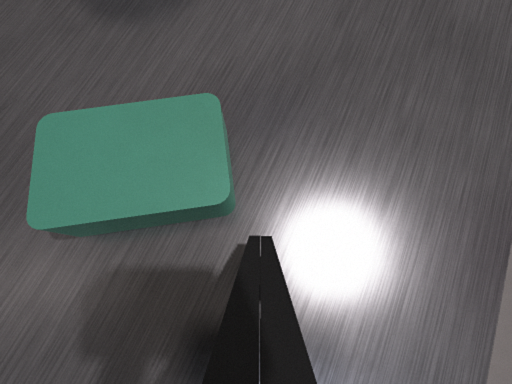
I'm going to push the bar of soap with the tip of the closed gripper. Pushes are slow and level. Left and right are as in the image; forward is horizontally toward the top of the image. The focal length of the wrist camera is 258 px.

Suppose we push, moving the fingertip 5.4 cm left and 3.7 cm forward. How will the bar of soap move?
It slides, and turns counterclockwise by about 10° (seen from above).

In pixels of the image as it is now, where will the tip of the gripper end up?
(135, 163)

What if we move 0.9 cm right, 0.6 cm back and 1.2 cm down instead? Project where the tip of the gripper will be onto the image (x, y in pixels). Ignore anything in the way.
(281, 267)

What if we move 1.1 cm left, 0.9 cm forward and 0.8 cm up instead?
(230, 224)
